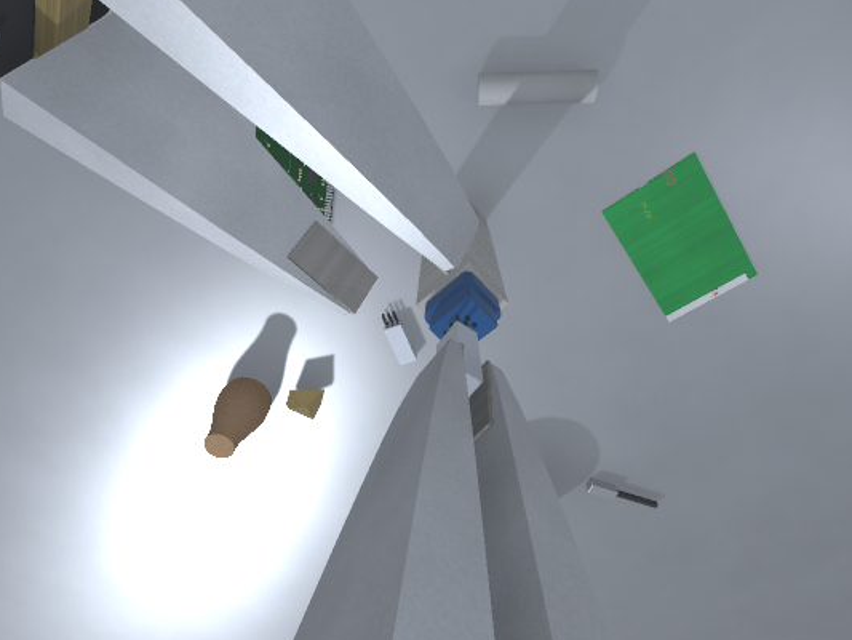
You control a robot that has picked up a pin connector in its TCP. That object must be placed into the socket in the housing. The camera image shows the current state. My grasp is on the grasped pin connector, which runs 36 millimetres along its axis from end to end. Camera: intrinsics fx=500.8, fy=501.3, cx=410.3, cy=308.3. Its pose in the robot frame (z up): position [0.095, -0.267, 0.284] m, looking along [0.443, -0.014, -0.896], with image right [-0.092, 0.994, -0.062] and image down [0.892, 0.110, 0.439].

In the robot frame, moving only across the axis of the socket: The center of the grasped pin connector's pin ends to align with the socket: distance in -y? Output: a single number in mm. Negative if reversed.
-2.8
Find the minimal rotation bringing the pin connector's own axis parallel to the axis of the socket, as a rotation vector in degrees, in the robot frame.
[1, -1, 0]
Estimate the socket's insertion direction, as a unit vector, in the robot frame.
[0.00, 0.00, -1.00]
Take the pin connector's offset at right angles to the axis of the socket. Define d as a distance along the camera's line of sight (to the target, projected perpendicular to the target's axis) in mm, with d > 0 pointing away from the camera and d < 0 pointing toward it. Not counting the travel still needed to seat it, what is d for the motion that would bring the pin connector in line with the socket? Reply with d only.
1.2
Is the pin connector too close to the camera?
Yes.
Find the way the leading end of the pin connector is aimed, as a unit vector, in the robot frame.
[-0.01, -0.01, -1.00]
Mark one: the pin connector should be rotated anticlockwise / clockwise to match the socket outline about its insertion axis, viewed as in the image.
clockwise
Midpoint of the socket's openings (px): [463, 327]
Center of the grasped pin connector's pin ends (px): [455, 327]
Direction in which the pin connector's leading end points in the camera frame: [0.05, -0.45, 0.89]
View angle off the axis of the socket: 28°
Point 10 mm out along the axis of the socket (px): [464, 342]
